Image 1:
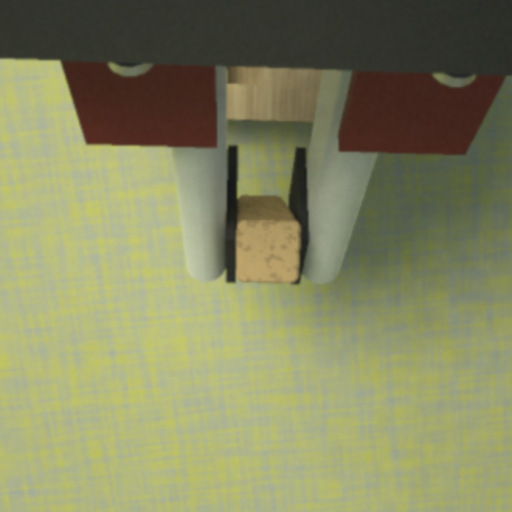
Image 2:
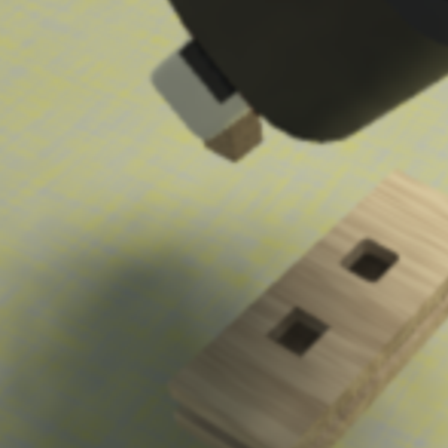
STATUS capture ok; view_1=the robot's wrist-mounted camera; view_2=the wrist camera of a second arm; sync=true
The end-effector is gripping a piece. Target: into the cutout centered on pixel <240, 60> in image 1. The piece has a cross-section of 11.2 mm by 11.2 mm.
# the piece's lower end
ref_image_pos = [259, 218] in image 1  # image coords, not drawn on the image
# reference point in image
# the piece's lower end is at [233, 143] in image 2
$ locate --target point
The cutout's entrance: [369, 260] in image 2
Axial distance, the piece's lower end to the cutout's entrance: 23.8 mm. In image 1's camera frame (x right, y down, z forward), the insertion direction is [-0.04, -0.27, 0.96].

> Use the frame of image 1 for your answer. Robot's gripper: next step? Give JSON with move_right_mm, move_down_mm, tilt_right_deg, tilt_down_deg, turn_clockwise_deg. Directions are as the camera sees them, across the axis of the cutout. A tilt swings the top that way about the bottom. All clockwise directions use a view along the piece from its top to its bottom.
{"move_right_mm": -4.2, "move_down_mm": -38.5, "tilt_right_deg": 0, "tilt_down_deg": 0, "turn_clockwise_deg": 0}
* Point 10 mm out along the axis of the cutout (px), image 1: [240, 56]
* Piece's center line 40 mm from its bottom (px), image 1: [266, 246]
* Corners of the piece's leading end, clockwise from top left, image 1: [239, 196], [281, 197], [280, 239], [238, 238]
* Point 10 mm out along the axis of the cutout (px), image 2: [368, 233]
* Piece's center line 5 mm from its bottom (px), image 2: [232, 129]
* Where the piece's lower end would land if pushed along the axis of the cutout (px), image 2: [242, 209]
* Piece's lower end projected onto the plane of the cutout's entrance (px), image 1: [257, 207]

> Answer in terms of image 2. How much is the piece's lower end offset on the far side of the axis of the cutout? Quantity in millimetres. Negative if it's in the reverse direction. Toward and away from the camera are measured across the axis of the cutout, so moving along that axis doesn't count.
22.6

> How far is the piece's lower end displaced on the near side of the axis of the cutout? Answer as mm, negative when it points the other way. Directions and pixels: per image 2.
-22.6
